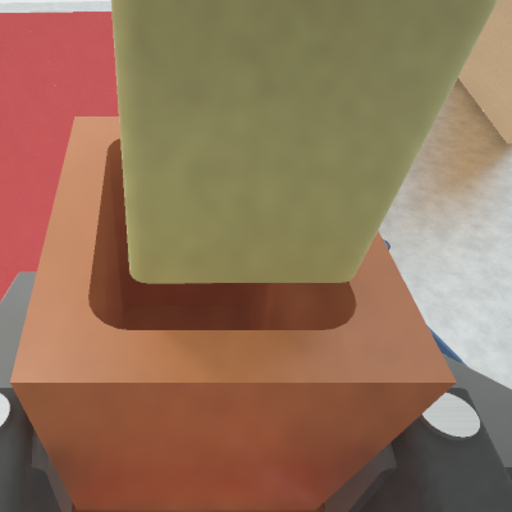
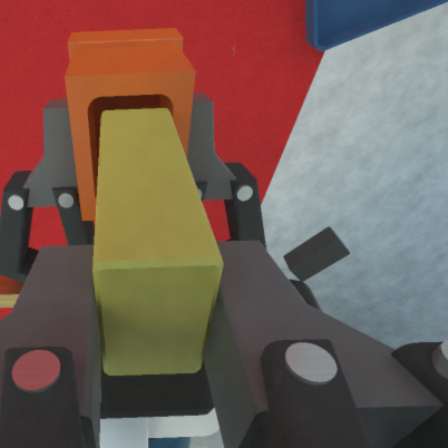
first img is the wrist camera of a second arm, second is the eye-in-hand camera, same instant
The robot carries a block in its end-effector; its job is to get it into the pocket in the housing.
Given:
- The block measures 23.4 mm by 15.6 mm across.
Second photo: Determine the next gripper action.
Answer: It's lined up and straight, so slide it straight in.
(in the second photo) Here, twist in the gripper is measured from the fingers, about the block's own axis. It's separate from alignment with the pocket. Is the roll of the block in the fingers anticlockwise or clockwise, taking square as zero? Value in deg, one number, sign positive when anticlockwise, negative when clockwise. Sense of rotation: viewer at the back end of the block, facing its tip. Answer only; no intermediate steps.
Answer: 0.9
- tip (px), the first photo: x=225, y=192
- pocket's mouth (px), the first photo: x=210, y=210
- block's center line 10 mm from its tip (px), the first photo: x=244, y=57
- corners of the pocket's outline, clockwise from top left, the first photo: x=109, y=134, x=290, y=134, x=368, y=330, x=83, y=330
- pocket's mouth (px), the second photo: x=130, y=156
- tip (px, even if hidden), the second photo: x=135, y=159
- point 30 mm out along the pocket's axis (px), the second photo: x=137, y=221
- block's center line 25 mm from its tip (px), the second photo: x=141, y=212
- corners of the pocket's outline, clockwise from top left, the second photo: x=86, y=97, x=174, y=93, x=166, y=204, x=95, y=206
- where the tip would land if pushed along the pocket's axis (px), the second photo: x=135, y=156
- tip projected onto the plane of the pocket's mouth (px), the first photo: x=222, y=210
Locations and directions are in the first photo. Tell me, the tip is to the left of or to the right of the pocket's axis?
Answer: right
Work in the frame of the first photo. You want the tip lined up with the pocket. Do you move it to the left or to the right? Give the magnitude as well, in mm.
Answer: 1 mm left
